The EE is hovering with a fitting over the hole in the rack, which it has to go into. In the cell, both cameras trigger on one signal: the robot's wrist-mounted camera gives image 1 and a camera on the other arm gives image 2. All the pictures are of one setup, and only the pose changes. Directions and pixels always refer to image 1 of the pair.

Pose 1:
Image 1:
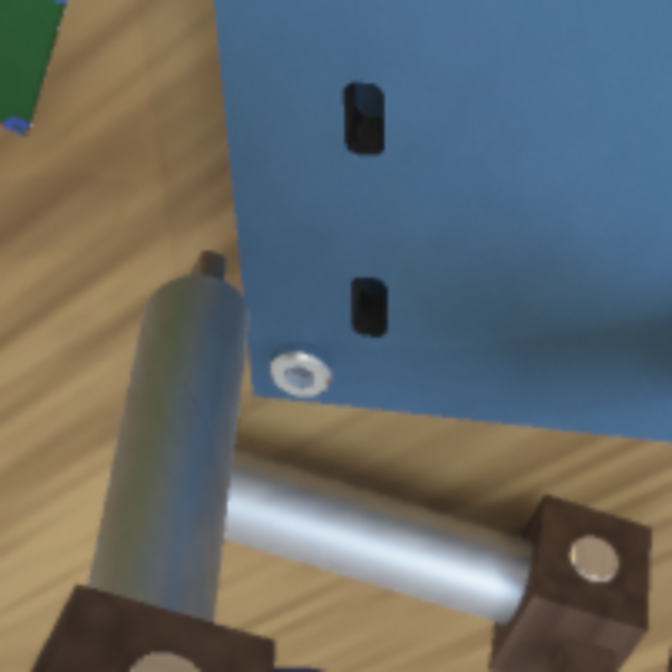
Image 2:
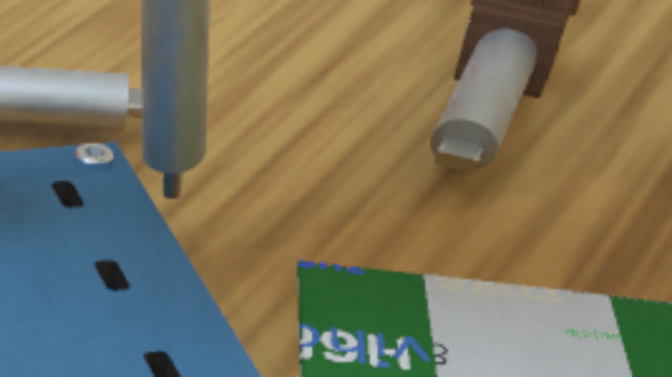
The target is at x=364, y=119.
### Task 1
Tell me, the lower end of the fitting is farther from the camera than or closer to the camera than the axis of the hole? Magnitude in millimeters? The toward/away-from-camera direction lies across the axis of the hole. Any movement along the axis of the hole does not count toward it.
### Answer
Farther, 22 mm
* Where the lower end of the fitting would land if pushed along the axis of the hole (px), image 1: x=209, y=258
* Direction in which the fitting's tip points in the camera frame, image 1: [-0.03, -0.57, 0.82]
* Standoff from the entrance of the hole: 3 mm

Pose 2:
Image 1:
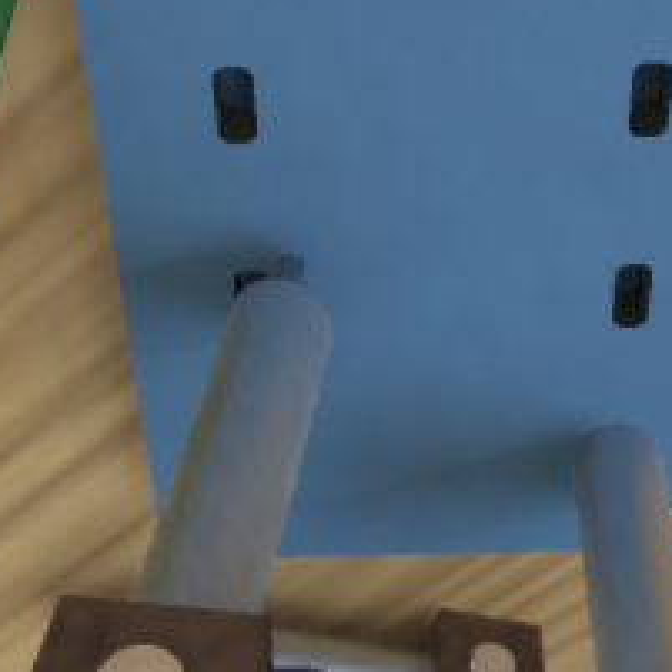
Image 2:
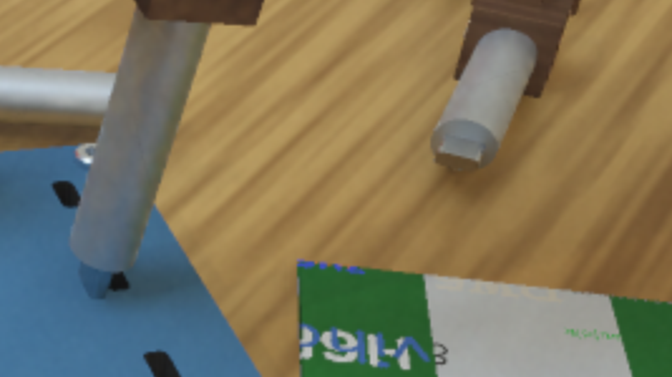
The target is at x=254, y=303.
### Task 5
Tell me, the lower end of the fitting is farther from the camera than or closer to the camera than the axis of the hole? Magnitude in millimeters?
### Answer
Closer, 3 mm
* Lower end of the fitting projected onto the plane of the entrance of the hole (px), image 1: x=294, y=281
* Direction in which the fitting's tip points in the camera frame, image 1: [0.11, -0.56, 0.82]
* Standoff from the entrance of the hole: 0 mm

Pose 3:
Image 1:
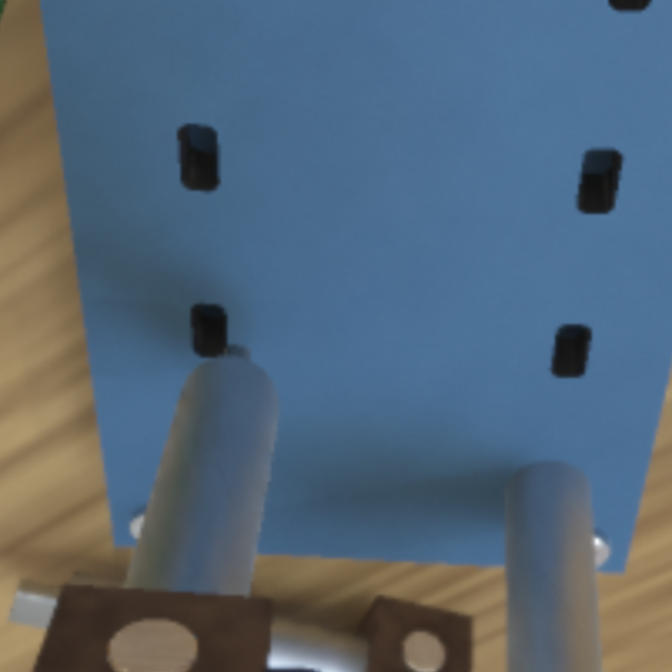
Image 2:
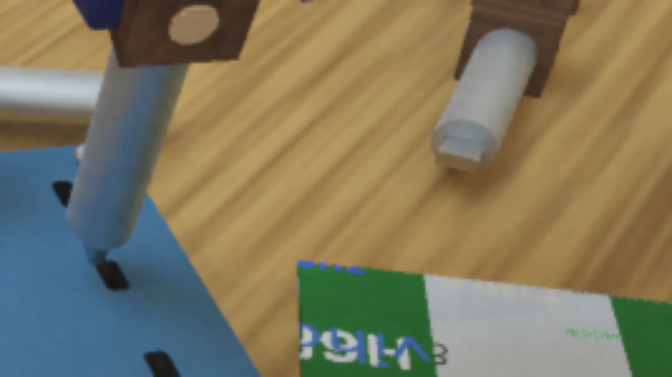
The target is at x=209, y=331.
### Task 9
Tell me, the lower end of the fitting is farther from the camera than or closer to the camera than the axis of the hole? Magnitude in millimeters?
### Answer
0 mm
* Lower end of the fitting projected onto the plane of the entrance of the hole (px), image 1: x=242, y=338
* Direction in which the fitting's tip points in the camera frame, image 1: [-0.01, -0.36, 0.93]
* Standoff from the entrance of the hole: 5 mm

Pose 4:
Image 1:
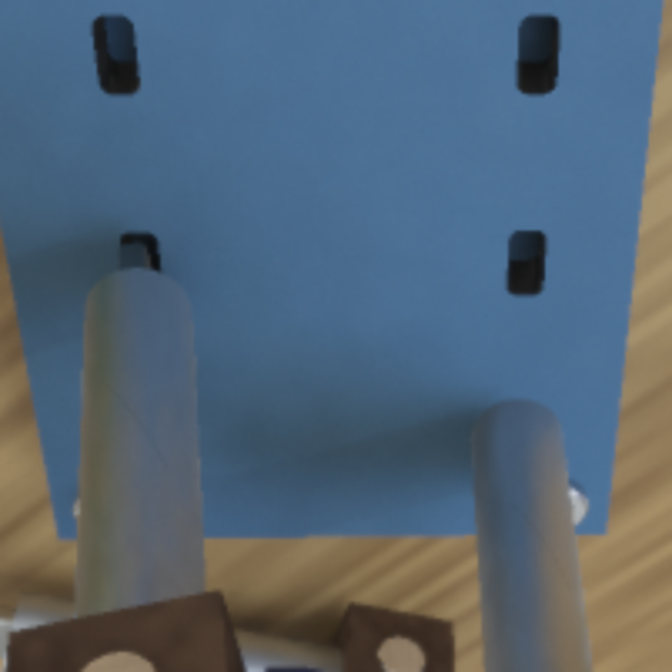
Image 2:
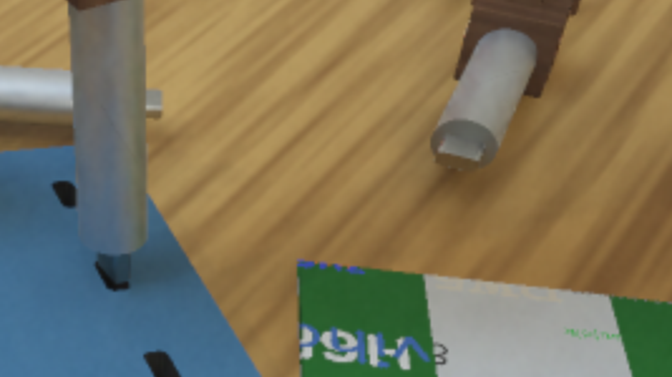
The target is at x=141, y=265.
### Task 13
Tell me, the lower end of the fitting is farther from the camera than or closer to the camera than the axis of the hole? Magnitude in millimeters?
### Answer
0 mm
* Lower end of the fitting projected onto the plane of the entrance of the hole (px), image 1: x=139, y=265
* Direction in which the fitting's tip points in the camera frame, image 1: [-0.16, -0.59, 0.79]
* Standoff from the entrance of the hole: 1 mm
